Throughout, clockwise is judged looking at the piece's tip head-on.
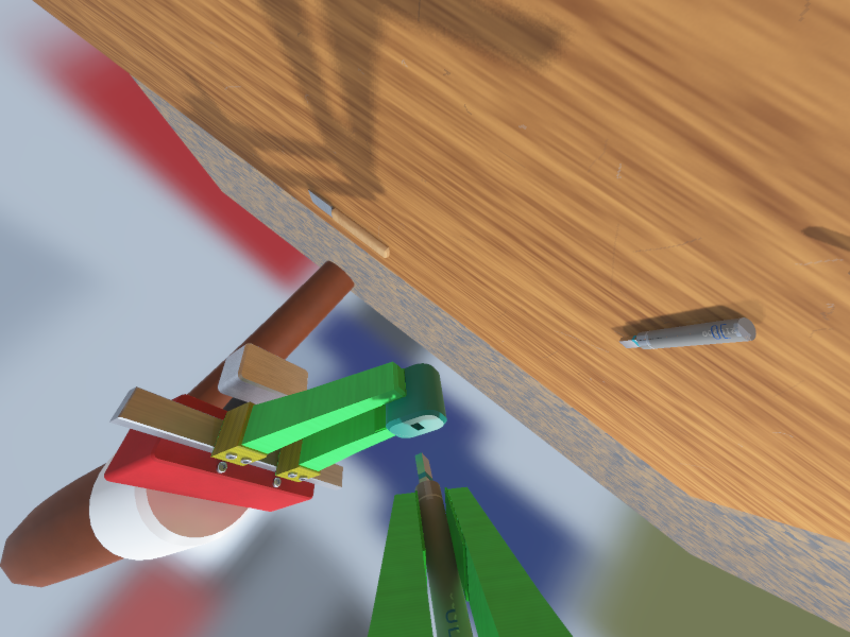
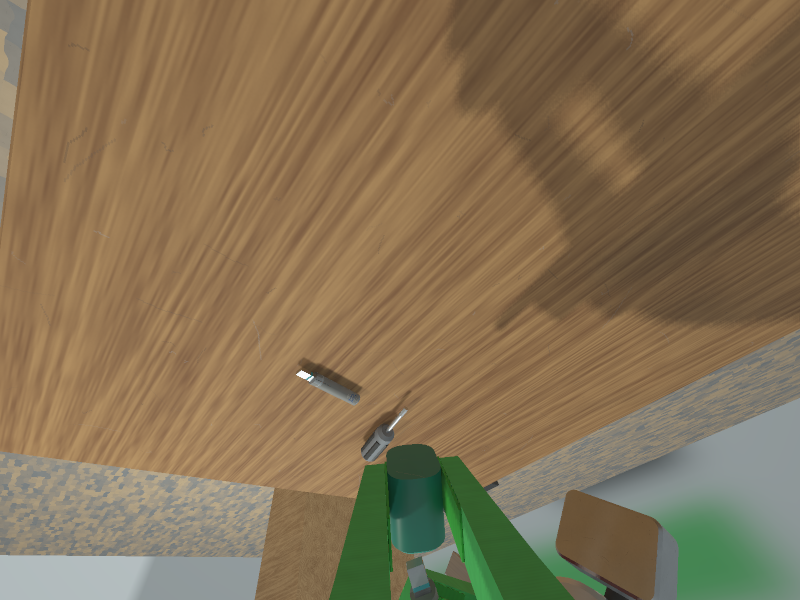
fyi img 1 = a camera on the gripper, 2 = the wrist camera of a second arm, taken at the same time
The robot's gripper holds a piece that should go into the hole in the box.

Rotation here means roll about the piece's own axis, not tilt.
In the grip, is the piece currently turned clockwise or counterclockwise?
Clockwise

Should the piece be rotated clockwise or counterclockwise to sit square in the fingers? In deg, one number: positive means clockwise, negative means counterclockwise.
-28

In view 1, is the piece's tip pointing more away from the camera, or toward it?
Away
